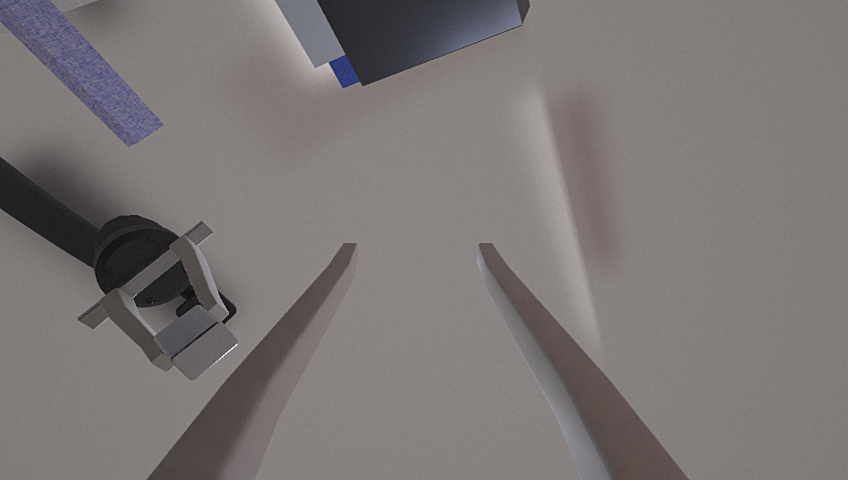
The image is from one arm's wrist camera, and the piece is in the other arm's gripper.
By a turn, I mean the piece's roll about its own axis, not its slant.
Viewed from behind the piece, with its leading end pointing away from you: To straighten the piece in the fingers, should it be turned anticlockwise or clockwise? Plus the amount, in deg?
clockwise, 8°
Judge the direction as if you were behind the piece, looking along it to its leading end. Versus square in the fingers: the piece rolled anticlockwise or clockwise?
anticlockwise
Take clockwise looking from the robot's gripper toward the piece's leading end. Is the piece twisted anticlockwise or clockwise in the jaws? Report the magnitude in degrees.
anticlockwise, 8°
